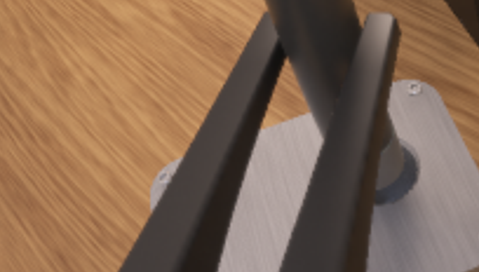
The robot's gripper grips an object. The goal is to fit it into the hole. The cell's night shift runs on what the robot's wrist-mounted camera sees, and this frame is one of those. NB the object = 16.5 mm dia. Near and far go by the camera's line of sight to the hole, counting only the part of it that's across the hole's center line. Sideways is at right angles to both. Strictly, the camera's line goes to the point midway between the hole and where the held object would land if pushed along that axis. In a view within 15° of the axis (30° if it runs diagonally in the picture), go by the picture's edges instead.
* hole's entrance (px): (378, 170)
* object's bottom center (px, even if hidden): (371, 164)
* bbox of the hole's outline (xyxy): [342, 139, 416, 202]
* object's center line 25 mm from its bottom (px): (345, 100)
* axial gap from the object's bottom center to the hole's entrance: 4.2 mm
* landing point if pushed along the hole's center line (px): (376, 174)
